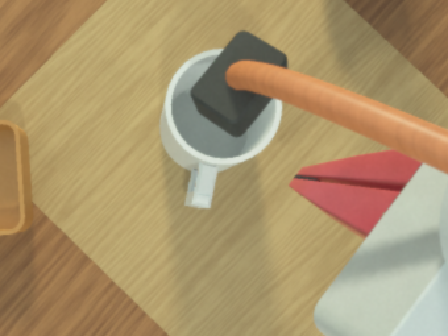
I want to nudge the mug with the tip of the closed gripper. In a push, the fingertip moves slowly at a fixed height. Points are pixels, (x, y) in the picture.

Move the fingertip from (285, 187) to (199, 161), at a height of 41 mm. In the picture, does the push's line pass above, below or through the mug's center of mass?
Below it

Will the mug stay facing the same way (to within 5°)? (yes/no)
no
